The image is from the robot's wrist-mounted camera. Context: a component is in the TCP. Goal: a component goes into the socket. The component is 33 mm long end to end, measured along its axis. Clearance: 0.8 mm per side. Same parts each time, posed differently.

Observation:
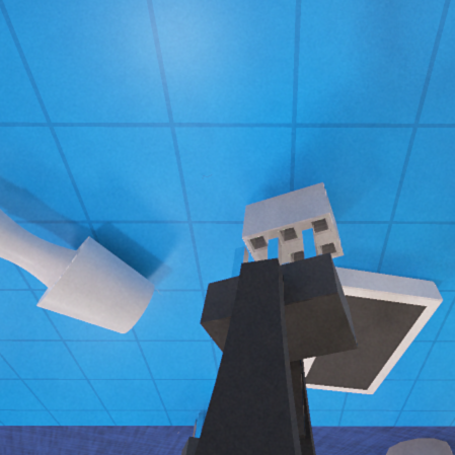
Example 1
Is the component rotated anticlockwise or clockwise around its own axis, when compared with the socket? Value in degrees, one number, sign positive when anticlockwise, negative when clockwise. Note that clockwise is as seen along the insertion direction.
0

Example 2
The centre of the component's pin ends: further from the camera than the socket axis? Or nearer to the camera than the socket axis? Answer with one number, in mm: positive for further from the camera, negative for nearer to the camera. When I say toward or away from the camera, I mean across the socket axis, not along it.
-4.6

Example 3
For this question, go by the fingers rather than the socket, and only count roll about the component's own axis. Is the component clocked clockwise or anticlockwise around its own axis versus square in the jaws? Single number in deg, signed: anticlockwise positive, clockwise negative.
+8
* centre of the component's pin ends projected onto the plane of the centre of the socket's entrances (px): (280, 238)
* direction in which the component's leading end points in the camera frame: [0.00, -0.59, 0.81]
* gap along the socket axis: 8.9 mm

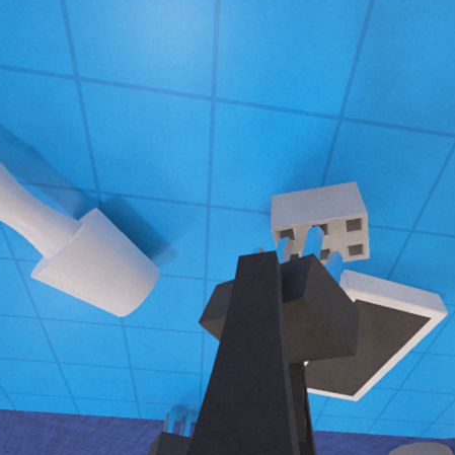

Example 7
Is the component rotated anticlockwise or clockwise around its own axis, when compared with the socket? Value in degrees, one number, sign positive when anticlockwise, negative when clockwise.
+25

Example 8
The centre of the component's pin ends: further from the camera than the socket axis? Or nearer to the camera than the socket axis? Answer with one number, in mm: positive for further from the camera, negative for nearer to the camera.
-3.5

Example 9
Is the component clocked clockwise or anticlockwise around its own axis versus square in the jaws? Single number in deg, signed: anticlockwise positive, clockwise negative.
+25
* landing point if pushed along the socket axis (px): (295, 239)
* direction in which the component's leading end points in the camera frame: [0.24, -0.63, 0.74]
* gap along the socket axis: 7.2 mm

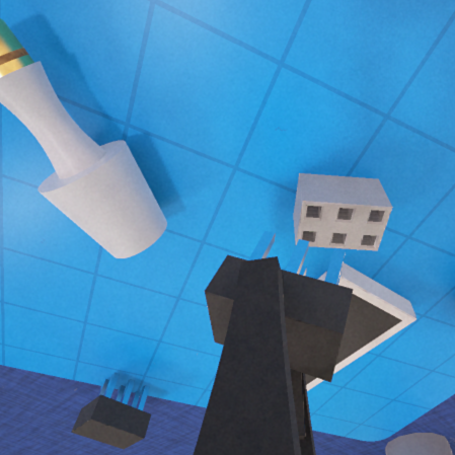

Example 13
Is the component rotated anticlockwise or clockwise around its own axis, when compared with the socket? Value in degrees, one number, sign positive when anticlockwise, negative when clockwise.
+4

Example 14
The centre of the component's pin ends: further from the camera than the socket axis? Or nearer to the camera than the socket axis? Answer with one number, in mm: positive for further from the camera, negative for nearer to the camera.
-4.1

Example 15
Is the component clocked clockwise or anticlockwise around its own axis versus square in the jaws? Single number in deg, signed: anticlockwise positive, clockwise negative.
-12
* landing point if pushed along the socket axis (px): (299, 226)
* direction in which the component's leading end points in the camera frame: [0.33, -0.60, 0.73]
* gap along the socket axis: 17.0 mm

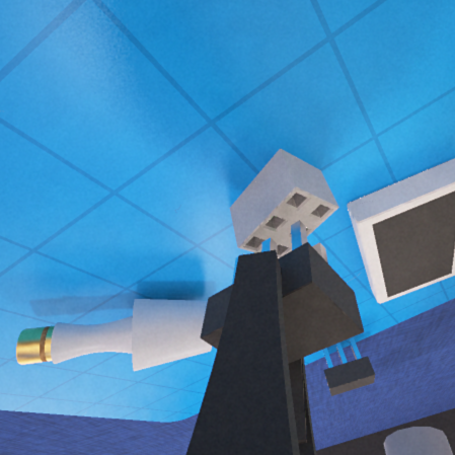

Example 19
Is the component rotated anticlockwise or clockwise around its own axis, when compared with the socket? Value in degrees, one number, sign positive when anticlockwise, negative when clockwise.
-15

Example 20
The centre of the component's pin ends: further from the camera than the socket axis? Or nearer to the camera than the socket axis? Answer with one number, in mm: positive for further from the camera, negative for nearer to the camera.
+0.9

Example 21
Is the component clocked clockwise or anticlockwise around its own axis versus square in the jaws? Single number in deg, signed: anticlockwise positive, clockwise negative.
+26
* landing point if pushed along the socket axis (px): (274, 234)
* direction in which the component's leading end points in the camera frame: [0.00, -0.59, 0.81]
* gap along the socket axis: 8.8 mm

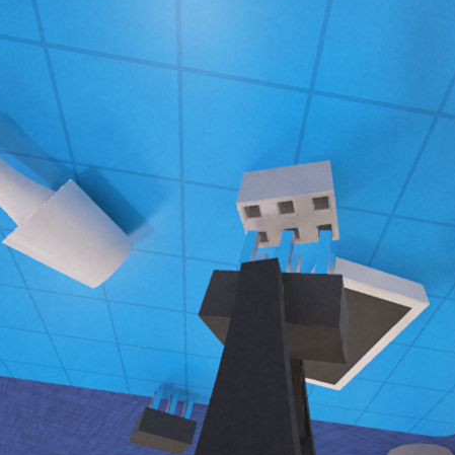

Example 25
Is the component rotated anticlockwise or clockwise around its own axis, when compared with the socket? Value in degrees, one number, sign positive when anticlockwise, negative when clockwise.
0

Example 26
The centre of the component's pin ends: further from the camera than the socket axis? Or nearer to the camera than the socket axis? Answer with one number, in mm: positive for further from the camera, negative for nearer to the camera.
+2.2

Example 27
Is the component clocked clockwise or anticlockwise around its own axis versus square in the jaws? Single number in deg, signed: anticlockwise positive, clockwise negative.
-1
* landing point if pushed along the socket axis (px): (293, 227)
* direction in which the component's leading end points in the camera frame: [0.18, -0.75, 0.64]
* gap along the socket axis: 9.4 mm

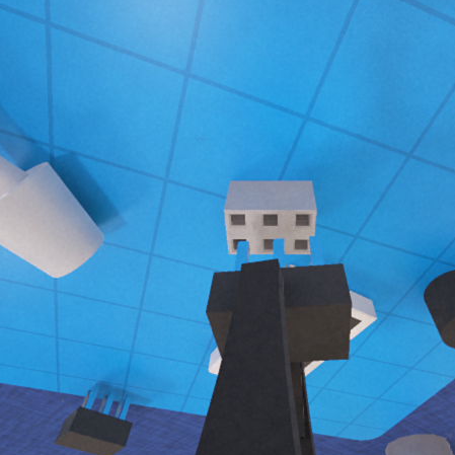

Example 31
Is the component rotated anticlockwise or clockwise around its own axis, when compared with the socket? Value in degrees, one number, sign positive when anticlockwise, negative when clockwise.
+6

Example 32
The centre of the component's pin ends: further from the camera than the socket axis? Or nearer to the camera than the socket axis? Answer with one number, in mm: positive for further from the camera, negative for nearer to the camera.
-0.1

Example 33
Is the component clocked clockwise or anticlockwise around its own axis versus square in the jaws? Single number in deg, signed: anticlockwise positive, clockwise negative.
-6
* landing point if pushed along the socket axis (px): (280, 233)
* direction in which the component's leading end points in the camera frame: [0.00, -0.59, 0.81]
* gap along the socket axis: 12.2 mm

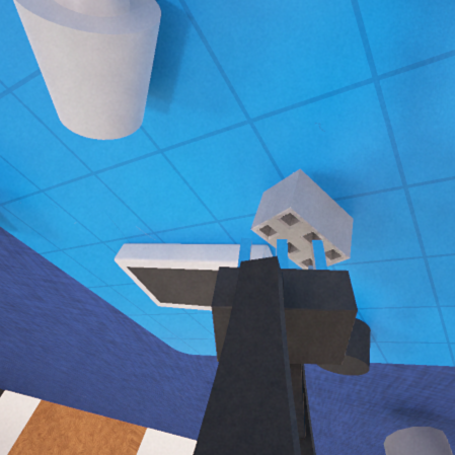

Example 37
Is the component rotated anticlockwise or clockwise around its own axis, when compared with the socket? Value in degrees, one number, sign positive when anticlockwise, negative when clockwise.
+43

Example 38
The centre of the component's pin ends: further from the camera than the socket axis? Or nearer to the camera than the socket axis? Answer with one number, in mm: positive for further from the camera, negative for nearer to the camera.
-6.2

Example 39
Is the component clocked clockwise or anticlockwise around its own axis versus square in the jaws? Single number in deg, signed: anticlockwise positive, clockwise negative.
-14
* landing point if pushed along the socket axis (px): (287, 231)
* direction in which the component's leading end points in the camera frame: [0.00, -0.59, 0.81]
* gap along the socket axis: 11.7 mm

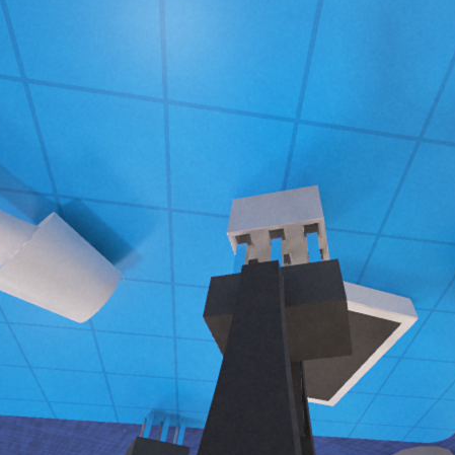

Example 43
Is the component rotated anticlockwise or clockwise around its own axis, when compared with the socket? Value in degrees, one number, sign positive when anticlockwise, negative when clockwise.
0

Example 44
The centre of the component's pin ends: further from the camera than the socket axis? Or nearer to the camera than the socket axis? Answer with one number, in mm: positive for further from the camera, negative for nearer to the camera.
0.0

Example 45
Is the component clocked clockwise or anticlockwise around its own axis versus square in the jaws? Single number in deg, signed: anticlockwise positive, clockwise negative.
0
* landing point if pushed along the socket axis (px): (280, 249)
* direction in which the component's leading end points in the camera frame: [0.00, -0.59, 0.81]
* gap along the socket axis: 3.1 mm
